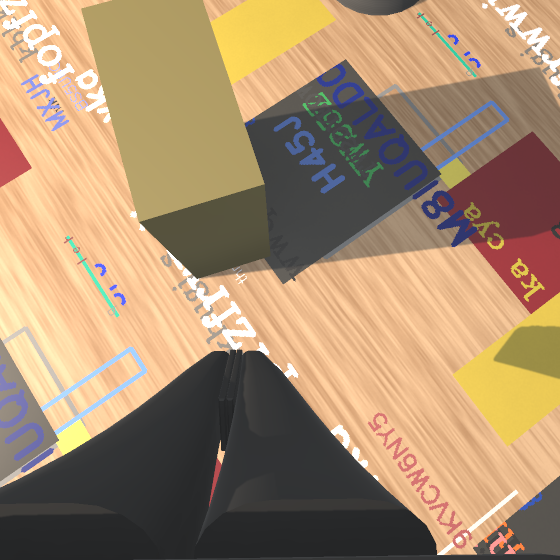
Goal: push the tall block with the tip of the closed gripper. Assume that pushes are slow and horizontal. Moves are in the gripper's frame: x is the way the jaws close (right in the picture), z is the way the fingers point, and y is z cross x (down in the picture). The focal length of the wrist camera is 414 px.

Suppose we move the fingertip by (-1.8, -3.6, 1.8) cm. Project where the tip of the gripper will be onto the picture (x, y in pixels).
(167, 212)

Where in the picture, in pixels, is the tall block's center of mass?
(196, 159)

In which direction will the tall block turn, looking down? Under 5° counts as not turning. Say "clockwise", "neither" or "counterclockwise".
clockwise
